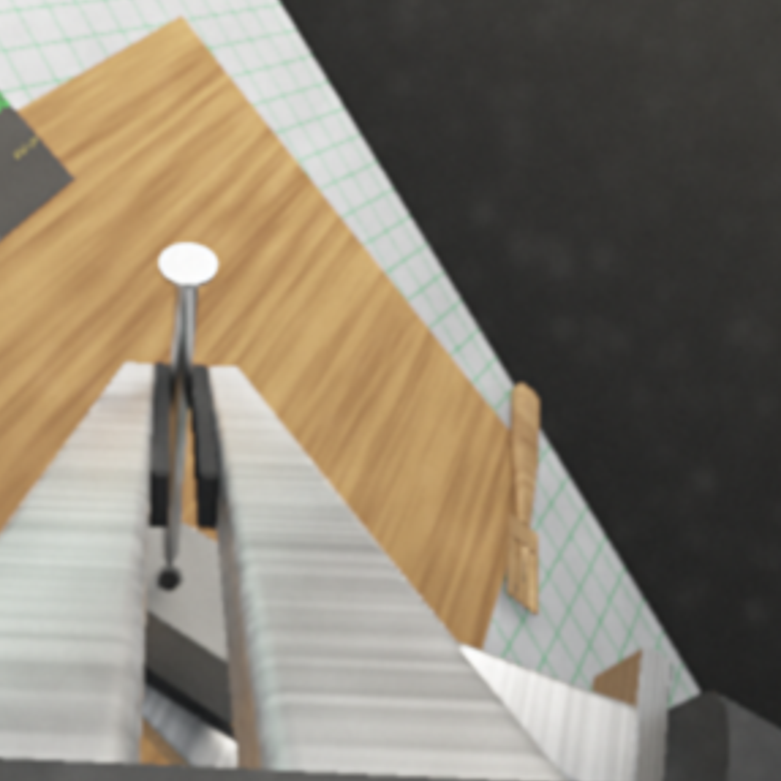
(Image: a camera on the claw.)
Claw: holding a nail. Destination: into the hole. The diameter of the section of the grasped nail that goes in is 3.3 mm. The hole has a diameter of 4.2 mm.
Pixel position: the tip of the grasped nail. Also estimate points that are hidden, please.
(169, 565)

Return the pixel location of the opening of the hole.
(168, 578)

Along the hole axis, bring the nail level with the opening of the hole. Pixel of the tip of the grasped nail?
(169, 569)

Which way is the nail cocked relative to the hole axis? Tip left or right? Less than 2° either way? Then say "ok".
ok

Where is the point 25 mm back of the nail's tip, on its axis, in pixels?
(174, 489)

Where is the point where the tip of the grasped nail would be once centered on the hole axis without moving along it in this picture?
(168, 574)

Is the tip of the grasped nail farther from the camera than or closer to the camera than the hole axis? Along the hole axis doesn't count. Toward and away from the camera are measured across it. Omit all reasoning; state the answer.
farther

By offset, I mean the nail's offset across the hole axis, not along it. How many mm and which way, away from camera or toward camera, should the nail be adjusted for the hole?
1.7 mm toward the camera.

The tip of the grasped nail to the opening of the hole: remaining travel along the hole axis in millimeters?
1.5 mm
